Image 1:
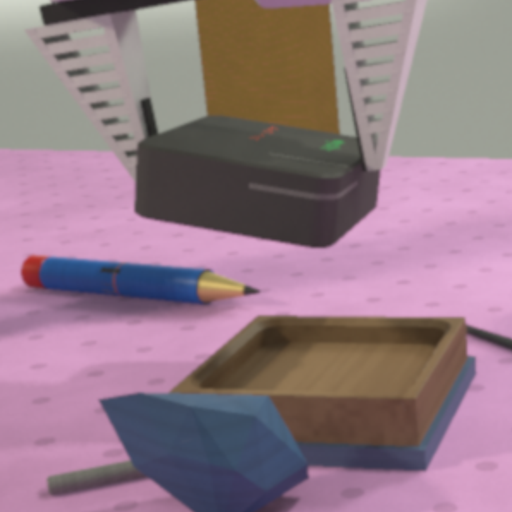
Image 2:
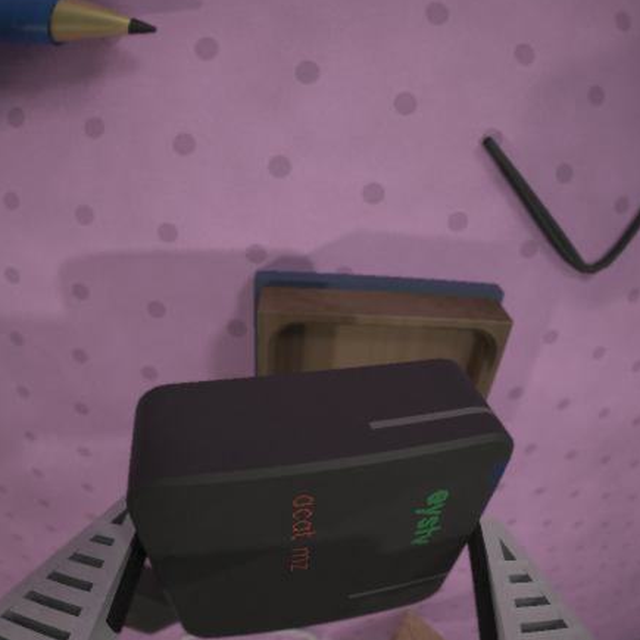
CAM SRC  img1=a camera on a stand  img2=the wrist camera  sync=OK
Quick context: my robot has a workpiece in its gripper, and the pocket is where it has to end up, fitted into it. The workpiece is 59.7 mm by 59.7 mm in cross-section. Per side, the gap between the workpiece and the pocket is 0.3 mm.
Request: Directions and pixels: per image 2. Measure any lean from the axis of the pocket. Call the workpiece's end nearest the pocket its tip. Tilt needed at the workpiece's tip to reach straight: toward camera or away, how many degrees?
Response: Away, 2°

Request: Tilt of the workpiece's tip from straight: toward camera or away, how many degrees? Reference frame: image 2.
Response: Toward, 2°

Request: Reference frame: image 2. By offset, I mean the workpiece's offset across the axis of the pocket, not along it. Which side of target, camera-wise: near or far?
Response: Near.

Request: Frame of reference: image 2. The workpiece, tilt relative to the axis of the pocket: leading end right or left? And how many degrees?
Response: Left, 10°

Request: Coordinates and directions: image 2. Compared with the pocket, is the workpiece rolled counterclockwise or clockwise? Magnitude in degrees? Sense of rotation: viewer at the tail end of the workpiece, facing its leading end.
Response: Counterclockwise, 1°

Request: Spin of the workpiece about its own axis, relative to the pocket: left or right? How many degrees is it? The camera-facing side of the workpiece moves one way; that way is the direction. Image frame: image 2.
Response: Left, 1°

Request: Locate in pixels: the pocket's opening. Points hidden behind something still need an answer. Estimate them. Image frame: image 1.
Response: (327, 351)

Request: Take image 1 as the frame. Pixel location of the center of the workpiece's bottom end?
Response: (261, 210)

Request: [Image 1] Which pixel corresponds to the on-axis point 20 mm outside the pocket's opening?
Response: (321, 285)

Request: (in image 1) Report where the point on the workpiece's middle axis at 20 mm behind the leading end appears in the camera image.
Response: (266, 145)

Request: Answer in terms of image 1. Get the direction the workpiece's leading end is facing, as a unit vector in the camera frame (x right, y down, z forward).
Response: [-0.12, 0.95, 0.30]

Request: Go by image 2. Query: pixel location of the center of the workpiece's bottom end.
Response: (304, 482)

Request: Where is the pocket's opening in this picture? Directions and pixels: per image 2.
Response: (375, 416)

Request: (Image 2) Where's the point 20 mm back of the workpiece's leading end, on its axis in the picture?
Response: (325, 564)

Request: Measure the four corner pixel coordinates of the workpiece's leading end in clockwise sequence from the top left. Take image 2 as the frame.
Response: (135, 387), (463, 356), (406, 532), (186, 563)

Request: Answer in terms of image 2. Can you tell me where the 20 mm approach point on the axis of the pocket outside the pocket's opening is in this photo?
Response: (384, 467)

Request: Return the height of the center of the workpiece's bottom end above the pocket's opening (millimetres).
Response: 38.6 mm

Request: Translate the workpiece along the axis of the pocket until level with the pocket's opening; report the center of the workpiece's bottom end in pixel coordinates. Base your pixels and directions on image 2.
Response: (302, 369)

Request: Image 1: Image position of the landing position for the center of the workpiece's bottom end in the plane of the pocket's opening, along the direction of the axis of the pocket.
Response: (273, 332)
